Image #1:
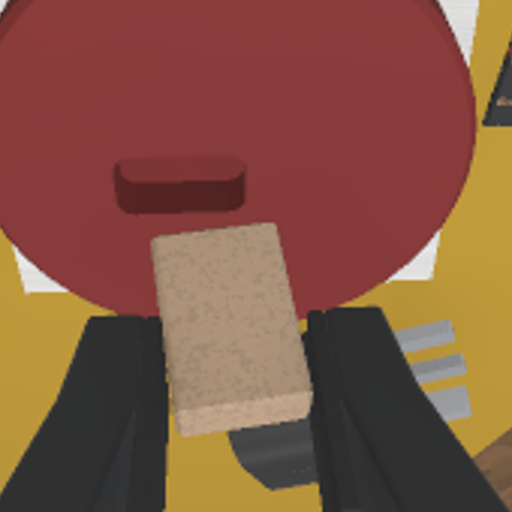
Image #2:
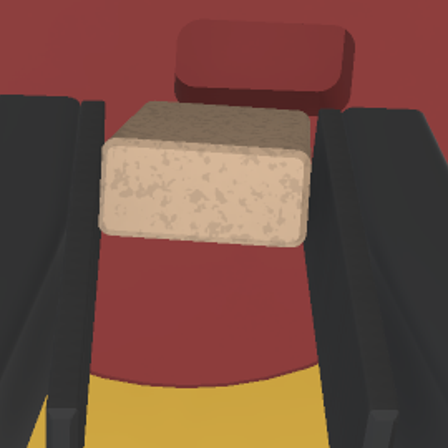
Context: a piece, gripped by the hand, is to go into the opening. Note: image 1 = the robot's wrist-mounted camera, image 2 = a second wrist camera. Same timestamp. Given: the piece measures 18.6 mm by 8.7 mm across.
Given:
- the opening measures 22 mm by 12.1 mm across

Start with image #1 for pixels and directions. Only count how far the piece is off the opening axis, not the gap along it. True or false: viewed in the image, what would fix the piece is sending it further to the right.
False
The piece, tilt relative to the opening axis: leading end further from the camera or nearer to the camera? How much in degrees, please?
Nearer, 14.0 degrees
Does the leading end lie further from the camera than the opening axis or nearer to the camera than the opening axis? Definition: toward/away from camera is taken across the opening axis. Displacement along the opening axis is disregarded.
Nearer
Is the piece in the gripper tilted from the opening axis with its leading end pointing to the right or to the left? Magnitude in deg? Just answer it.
Left, 8.1 degrees
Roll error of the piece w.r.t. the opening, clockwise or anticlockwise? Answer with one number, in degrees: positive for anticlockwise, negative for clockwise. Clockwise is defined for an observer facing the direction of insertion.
0.0
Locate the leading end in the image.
(213, 242)
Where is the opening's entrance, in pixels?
(179, 185)
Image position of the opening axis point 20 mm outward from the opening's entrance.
(176, 269)
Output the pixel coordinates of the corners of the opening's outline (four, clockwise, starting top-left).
(110, 158), (245, 154), (246, 211), (118, 215)
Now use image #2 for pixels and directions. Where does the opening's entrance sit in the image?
(264, 68)
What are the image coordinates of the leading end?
(224, 144)
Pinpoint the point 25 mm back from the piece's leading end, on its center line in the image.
(206, 187)
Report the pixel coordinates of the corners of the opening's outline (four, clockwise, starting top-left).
(178, 18), (357, 26), (348, 117), (173, 111)
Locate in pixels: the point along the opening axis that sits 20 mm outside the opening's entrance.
(279, 132)
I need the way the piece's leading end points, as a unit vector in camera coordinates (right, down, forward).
[0.00, -0.04, 1.00]
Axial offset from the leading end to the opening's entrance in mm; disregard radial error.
17.3 mm
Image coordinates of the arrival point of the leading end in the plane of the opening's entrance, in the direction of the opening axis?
(217, 87)
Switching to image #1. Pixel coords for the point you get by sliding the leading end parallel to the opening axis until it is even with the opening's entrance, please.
(213, 171)
